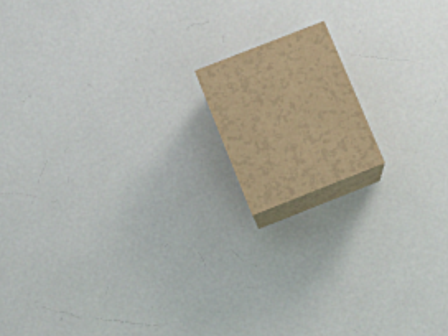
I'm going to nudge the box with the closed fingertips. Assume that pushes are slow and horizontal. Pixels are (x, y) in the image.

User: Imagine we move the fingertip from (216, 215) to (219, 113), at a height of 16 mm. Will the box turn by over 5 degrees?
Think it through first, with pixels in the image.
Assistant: In the image, it goes mostly up.
The center of mass is at (290, 127).
The push's line passes left of the center of mass.
Pushing up, left of the center of mass, turns it clockwise.
Answer: Yes.
